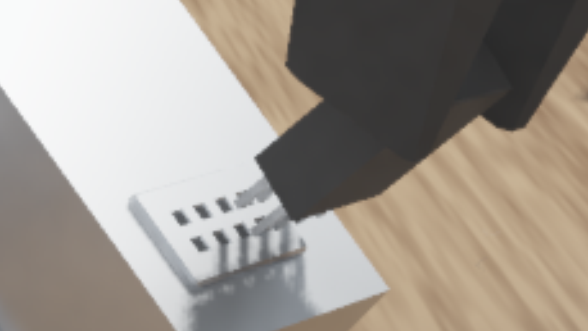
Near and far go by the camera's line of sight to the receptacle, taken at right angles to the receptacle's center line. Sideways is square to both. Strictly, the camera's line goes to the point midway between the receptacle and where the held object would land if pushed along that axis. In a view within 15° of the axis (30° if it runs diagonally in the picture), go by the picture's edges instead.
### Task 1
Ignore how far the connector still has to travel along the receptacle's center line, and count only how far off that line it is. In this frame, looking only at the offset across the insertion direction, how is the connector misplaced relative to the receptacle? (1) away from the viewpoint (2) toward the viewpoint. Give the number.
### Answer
1
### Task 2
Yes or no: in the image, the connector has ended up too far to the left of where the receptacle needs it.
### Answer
No
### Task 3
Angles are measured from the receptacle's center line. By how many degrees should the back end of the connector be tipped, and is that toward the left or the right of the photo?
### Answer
6.1°, toward the left.
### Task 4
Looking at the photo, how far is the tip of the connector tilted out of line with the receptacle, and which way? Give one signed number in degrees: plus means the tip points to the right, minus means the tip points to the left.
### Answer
-6.1°
